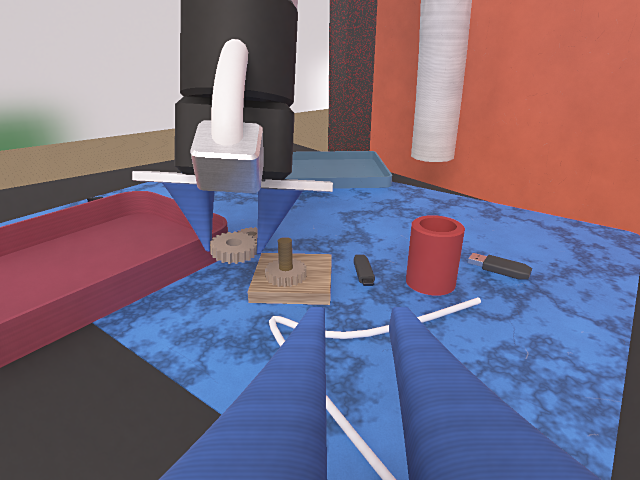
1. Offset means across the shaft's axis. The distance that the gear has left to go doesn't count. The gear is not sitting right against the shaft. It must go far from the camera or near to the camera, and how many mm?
Far from the camera, by 15.2 mm.

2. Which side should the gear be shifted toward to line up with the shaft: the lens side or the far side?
the far side

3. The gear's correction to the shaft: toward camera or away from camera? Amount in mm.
Away from camera, 15.2 mm.

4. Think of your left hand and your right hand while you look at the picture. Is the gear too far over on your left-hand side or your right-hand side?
It's too far over on the left-hand side.

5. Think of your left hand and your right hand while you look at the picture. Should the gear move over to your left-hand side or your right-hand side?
It should move over to the right-hand side.

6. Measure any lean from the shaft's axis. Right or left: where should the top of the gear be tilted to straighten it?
left

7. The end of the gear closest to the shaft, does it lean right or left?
It leans left.

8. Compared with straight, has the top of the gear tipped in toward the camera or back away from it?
It has tipped 3 degrees in toward the camera.
